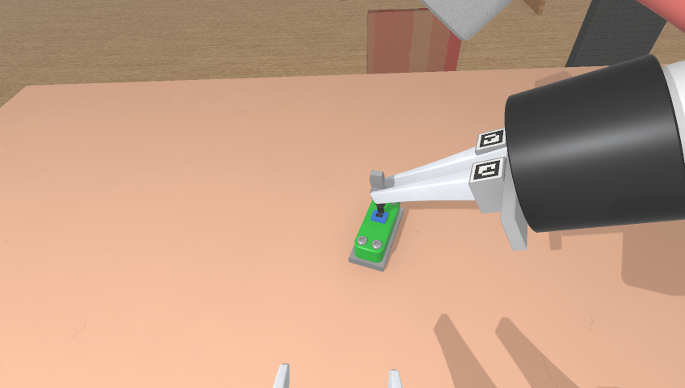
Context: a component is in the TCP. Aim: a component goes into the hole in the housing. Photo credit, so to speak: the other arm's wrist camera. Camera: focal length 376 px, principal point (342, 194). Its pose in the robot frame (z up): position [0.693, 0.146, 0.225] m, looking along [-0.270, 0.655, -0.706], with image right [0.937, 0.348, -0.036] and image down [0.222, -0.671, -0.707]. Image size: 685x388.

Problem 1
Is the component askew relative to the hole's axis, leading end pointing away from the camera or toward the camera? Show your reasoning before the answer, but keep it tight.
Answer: If it were straight, the component would be seen about 42° from end-on
It's seen about 24° from end-on
Its tail end leans 42 - 24 = 18° toward the camera, so its leading end points away from the camera
Answer: Away
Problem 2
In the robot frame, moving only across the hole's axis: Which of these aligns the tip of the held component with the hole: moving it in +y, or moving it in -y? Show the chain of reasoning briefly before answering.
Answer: Move right ≈ -1.0 mm, along [0.97, 0.24, 0.00]
Move away from the camera ≈ -3.0 mm, along [-0.24, 0.97, 0.00]
y: -1.0 × 0.24 + -3.0 × 0.97 = -3.2 mm
Answer: -y
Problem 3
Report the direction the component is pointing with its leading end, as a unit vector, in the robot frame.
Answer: [-0.01, 0.32, -0.95]
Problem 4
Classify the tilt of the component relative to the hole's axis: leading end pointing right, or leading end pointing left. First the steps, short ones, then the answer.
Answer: Leading end at (381, 211)
50 mm back along its center line: (377, 178)
If it were straight, that would be at (383, 158)
The difference has a component of 5.8 px left
At about 1.61 px/mm, that's 5.8 / 1.61 = 3.6 mm
Its tail end leans asin(3.6 / 50) = 4° that way, so its leading end points right
Answer: Right
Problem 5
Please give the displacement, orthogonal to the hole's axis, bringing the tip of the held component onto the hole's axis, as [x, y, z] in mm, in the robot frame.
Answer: [-0.3, -3.1, 0.0]
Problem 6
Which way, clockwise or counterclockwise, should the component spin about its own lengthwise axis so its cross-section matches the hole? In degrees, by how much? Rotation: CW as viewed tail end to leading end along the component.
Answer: Unclear from this view: probably between 40 degrees clockwise and 8 degrees counterclockwise. A closer look or another angle would help.
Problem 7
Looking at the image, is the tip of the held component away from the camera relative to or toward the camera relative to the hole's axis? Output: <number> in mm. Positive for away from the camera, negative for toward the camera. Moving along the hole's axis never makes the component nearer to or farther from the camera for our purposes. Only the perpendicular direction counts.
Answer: +3.0
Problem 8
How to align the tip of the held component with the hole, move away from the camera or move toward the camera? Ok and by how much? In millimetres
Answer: Toward, 3.0 mm
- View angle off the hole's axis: 42 degrees
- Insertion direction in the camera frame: [0.04, 0.71, 0.71]
